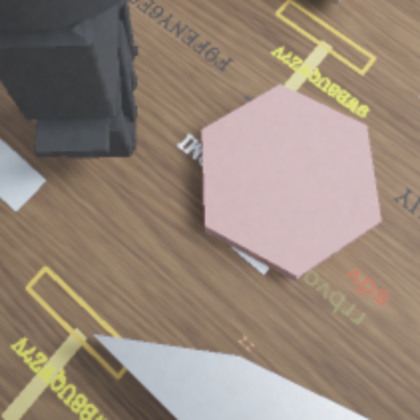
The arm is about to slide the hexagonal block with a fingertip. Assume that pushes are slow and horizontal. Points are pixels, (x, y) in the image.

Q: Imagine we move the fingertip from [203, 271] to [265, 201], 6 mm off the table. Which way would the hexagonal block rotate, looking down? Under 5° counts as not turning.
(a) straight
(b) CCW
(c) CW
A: a
